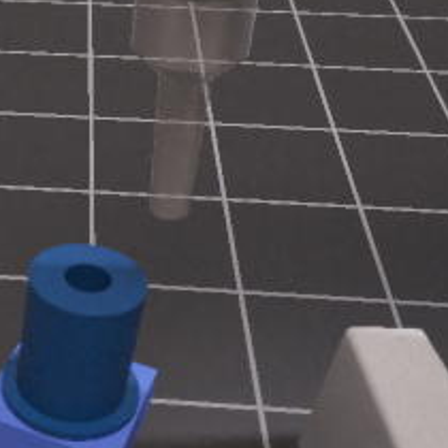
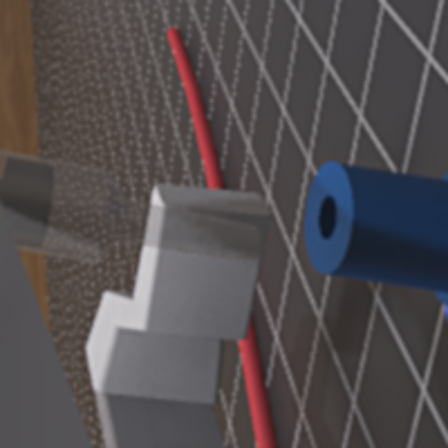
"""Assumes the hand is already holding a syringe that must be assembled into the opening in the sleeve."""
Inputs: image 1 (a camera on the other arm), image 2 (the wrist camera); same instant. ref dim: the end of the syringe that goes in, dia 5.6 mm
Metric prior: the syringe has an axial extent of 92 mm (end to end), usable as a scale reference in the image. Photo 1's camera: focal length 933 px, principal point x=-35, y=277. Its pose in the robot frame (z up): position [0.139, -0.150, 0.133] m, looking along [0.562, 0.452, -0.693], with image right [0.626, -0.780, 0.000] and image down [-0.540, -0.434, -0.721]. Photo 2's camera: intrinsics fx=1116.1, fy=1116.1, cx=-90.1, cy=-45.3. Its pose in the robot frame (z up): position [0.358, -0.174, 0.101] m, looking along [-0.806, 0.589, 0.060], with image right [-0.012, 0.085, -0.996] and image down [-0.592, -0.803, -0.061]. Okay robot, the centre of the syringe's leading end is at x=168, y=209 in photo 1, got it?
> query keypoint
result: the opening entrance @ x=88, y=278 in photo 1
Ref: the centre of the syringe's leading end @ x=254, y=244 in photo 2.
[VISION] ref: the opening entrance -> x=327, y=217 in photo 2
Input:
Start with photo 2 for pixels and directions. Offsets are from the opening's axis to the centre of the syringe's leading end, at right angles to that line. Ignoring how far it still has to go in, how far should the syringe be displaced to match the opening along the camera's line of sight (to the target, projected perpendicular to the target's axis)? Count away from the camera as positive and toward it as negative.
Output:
+6.1 mm
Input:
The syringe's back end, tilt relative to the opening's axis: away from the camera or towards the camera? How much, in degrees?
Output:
4 degrees away
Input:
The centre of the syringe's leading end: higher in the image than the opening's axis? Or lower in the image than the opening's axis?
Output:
Lower
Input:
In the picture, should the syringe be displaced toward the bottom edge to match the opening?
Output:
No
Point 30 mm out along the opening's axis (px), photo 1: x=125, y=54
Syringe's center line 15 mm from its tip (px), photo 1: x=183, y=92
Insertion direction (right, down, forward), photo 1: [-0.05, 0.80, 0.60]
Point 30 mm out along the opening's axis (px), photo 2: x=110, y=182
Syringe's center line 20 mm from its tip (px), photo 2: x=100, y=216
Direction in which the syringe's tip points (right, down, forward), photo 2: [0.98, 0.17, -0.06]
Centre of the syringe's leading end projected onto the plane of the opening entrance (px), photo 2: x=344, y=258
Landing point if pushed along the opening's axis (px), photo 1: x=151, y=289
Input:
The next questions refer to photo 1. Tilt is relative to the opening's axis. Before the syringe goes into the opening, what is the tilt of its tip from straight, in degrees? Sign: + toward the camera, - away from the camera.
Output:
-2°
